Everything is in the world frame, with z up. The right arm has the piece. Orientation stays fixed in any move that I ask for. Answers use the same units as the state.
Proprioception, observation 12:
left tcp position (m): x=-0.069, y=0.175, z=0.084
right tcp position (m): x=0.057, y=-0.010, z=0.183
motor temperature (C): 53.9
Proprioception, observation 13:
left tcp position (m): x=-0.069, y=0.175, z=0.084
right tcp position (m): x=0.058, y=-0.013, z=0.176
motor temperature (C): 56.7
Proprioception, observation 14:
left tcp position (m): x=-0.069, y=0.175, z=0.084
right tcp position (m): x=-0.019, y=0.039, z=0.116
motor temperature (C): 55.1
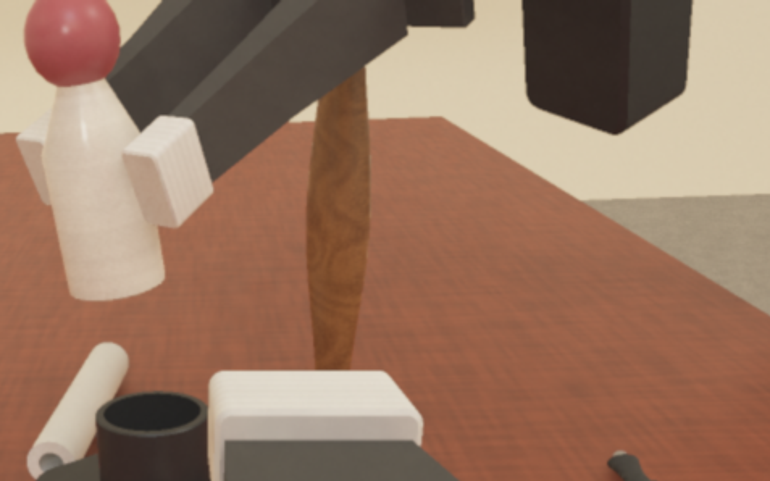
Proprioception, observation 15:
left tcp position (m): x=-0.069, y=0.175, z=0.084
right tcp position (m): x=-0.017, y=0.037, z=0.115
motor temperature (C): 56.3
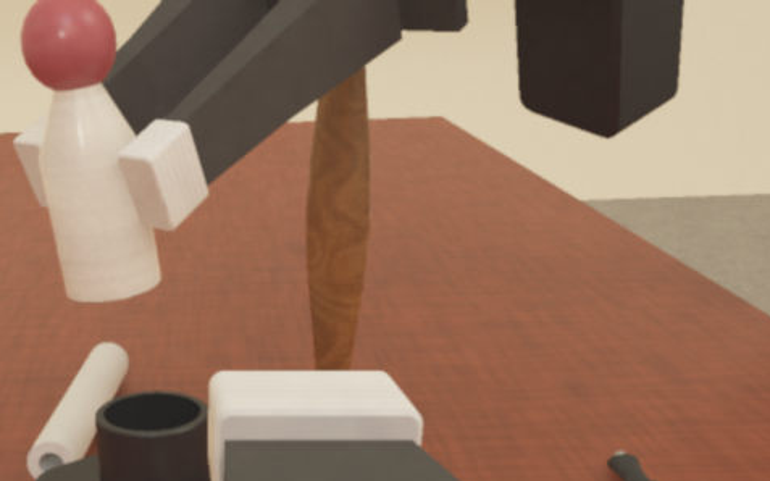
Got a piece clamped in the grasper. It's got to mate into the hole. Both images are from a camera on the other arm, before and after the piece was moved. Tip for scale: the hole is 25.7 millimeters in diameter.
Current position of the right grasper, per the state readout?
x=-0.017, y=0.037, z=0.115
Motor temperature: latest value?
56.3 C
